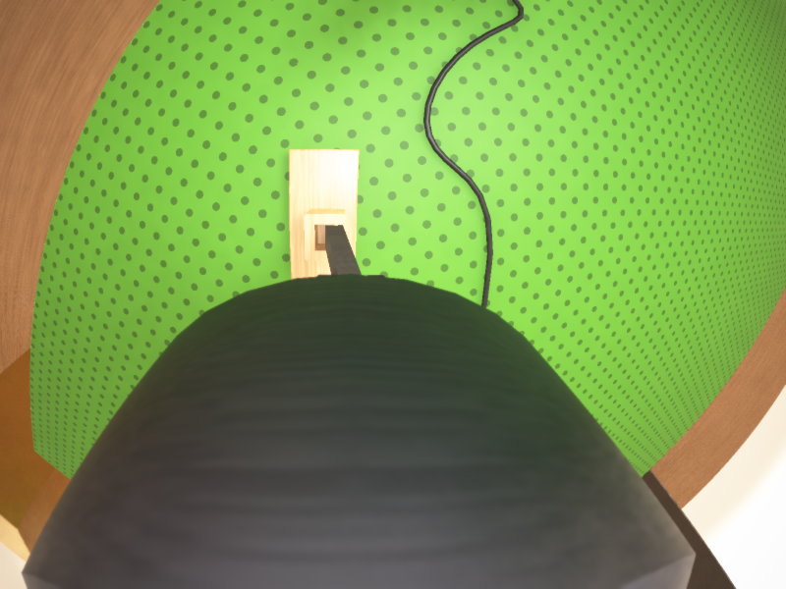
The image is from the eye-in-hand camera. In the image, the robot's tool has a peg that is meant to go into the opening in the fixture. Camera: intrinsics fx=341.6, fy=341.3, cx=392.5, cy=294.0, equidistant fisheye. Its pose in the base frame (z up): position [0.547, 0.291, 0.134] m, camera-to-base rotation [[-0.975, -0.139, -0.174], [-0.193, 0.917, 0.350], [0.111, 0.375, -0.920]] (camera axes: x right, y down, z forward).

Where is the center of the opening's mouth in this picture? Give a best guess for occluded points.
(324, 237)

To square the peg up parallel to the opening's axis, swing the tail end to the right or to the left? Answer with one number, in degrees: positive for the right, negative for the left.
-9

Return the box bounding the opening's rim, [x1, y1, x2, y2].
[314, 224, 334, 250]

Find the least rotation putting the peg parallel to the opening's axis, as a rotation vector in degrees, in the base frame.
[9, 11, 0]

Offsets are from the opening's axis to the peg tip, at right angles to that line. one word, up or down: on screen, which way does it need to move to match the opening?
down

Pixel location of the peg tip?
(334, 236)

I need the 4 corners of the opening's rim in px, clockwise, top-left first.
(314, 224), (334, 224), (334, 250), (314, 250)

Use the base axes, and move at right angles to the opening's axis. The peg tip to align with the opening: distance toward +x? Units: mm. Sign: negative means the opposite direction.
+6

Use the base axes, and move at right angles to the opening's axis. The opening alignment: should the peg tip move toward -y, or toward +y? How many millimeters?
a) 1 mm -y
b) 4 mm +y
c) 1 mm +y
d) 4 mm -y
b

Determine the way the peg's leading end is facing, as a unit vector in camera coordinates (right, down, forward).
[-0.26, -0.54, 0.80]

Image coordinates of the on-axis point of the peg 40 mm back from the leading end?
(343, 269)

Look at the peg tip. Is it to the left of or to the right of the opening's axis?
right

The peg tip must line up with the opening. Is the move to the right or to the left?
left

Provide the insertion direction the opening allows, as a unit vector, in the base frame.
[0.00, 0.00, -1.00]

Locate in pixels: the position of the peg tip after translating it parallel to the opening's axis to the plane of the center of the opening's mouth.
(335, 233)

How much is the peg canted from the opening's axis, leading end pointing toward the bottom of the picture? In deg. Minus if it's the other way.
-11

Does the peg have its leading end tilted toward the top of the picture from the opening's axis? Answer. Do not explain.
yes

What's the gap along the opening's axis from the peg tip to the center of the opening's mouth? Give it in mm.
Hard to tell from nearly end-on: about 0 to 15 mm. A look from the side would help.

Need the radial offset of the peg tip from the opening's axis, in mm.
7 mm
